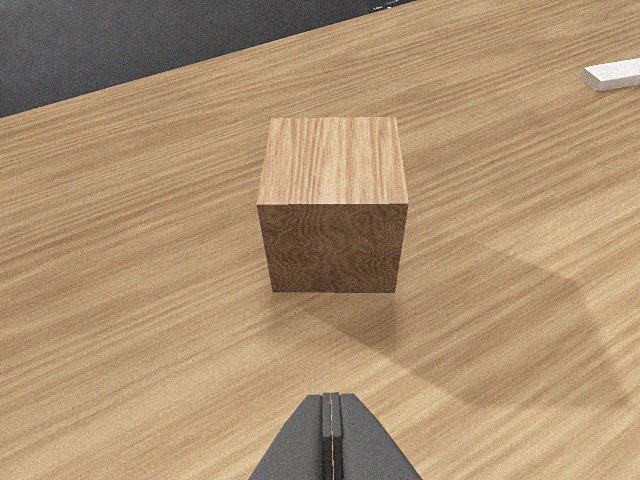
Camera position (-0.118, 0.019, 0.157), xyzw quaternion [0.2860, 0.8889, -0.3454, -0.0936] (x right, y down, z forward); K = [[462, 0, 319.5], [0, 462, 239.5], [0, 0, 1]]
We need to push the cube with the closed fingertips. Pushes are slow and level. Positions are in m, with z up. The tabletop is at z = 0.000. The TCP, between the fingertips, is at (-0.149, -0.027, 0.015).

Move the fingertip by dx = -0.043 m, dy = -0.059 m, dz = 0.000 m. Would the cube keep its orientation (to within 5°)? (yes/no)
yes

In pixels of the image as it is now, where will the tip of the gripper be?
(332, 238)

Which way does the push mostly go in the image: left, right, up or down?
up
